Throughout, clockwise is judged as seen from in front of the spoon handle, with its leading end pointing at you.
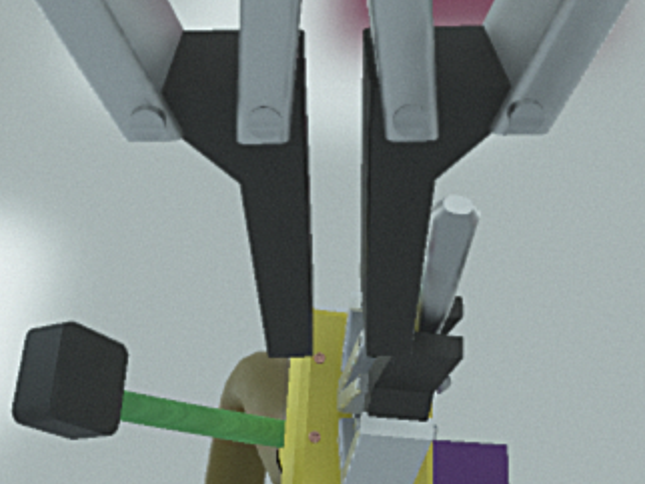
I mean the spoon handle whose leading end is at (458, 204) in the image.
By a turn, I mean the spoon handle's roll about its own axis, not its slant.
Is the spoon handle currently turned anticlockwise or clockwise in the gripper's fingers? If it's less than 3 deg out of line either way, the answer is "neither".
clockwise
